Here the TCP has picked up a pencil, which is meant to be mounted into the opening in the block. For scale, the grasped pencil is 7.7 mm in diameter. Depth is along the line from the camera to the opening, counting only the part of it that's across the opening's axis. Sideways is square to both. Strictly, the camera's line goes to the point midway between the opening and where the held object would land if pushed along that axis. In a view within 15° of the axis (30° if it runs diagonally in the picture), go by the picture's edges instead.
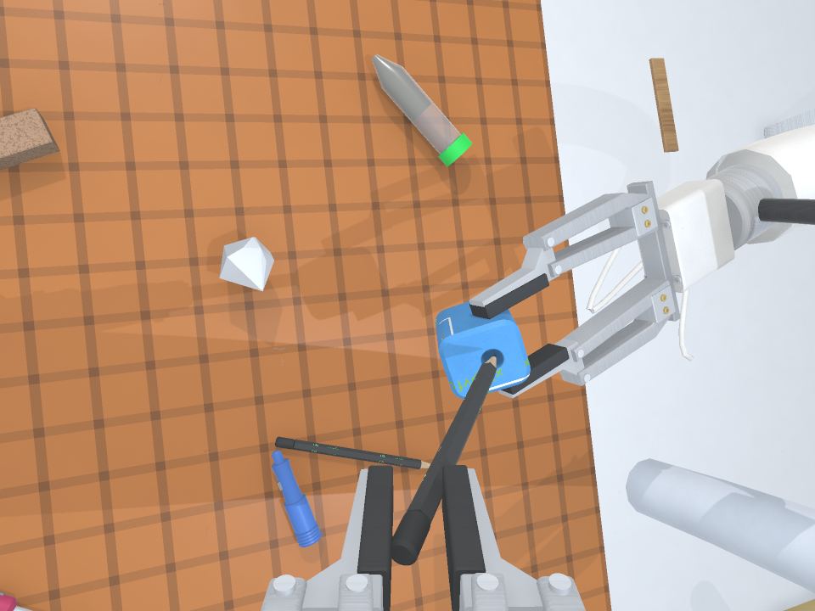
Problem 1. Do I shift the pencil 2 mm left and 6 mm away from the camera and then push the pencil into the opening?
No. Swing the pencil's tail end 16.5° right and 6.8° away from the camera, pivoting on its leading end. Then make that move, and slide it straight in.
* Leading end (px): (495, 355)
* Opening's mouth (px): (492, 359)
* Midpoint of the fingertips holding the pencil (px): (417, 485)
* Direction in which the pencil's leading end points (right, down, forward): [0.31, -0.28, 0.91]
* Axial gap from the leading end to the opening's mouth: 9 mm
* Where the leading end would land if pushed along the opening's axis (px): (492, 347)
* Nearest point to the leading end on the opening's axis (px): (495, 367)
